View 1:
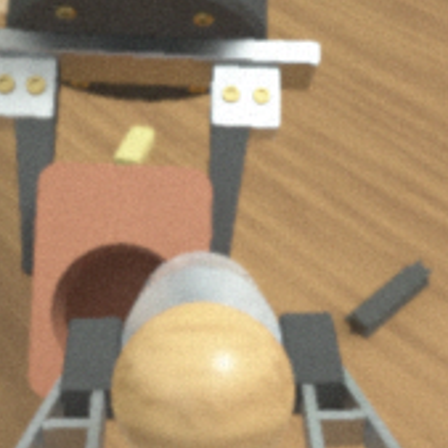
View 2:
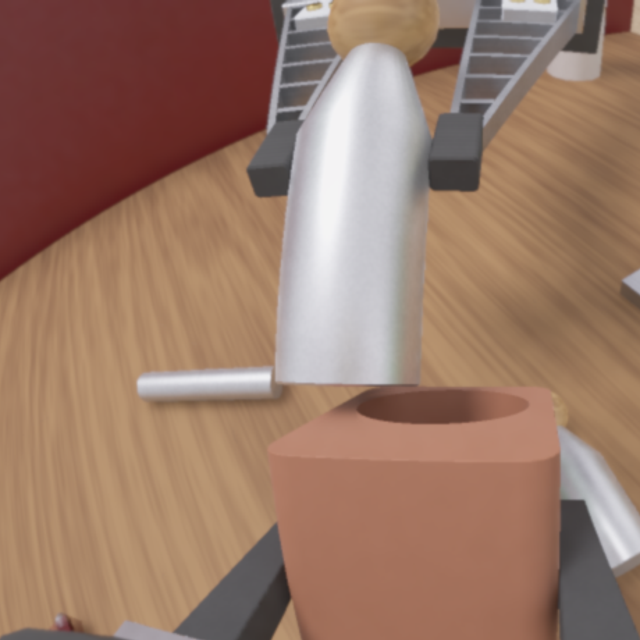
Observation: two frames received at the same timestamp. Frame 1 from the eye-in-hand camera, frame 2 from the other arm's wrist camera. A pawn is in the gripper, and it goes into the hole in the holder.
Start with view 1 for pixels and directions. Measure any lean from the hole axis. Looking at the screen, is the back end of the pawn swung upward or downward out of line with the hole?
downward
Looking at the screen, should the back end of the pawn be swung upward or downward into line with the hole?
upward
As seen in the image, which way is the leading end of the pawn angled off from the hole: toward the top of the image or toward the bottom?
top
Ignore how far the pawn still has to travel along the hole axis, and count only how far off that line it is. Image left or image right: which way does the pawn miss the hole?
Image right
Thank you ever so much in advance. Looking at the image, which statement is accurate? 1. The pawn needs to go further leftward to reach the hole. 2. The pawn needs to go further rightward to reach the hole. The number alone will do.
1
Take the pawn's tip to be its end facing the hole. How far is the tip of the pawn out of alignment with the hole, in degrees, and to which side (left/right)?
2 degrees, right
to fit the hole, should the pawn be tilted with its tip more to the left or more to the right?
left
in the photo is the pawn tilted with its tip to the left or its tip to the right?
right
